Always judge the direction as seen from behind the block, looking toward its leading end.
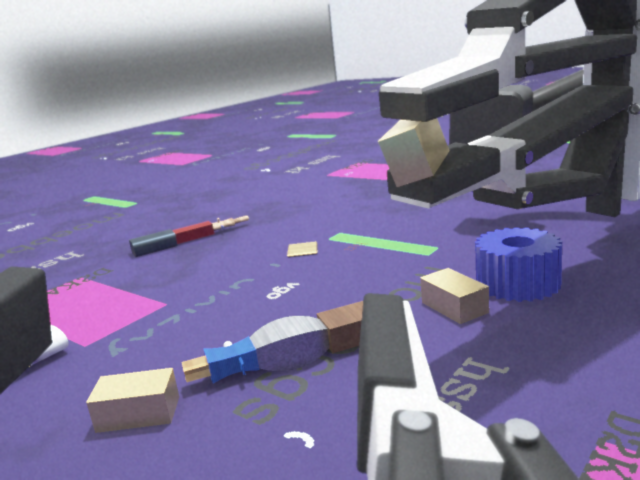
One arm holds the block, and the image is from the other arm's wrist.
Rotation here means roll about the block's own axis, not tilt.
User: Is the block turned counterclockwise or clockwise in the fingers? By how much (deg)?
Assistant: Clockwise, 17°
